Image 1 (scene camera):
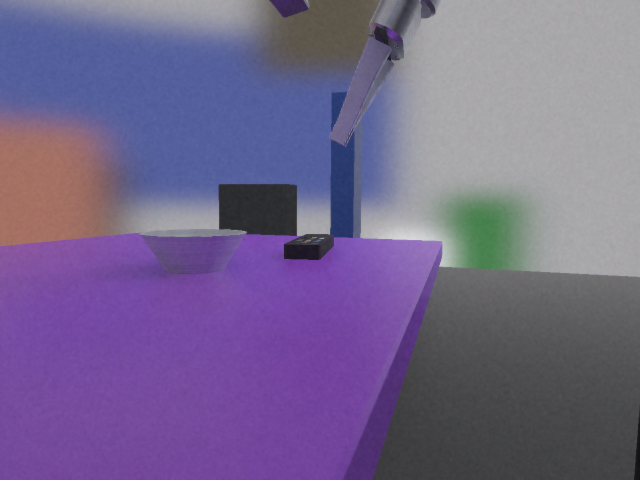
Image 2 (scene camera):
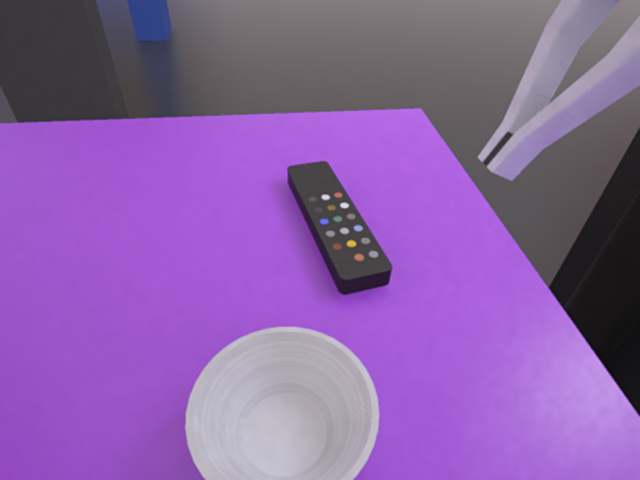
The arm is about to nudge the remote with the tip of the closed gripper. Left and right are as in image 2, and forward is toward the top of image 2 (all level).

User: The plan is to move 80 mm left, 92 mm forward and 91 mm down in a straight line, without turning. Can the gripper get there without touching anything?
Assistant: Yes.
